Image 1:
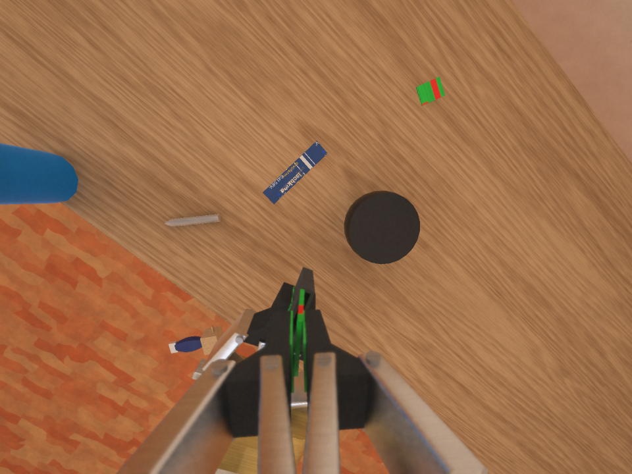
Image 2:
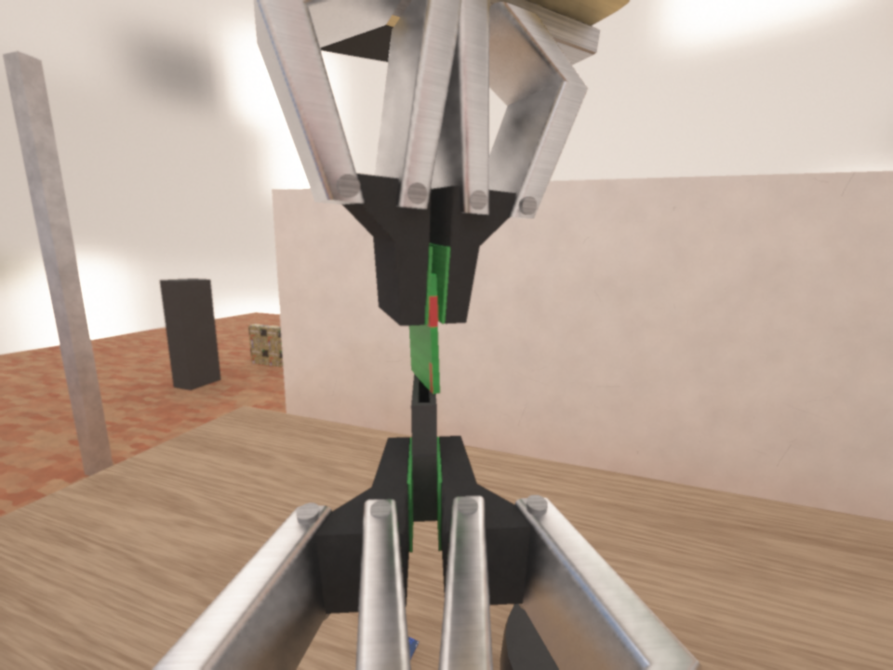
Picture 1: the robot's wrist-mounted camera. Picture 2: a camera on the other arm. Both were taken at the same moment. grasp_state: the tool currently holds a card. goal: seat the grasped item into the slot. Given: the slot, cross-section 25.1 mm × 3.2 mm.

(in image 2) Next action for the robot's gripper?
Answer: Turn the card 16° clockwise, as seen from its back end. Shift the card 2.4 mm to the near side. Then push it straight in.
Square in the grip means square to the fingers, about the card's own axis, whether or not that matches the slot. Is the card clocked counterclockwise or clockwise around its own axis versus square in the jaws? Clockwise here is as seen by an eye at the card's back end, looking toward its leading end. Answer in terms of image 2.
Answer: clockwise
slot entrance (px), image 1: (298, 314)
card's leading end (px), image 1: (300, 311)
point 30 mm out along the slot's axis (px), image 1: (297, 351)
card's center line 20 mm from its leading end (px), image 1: (298, 332)
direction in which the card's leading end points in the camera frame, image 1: [-0.02, -0.18, 0.98]
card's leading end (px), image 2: (424, 381)
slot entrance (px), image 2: (424, 386)
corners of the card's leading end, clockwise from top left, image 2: (411, 370), (417, 369), (440, 393), (433, 394)
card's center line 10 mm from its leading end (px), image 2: (422, 348)
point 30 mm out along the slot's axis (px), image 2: (422, 283)
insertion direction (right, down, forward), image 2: [0.00, 0.98, 0.21]
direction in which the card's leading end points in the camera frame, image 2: [0.03, 0.98, 0.20]
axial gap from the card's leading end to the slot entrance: 0.8 mm
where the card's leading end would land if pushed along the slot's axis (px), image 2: (424, 383)
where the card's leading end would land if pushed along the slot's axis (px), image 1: (300, 310)
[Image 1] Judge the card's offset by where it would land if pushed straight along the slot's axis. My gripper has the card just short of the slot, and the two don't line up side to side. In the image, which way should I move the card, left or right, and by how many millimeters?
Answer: Left, 0.9 mm
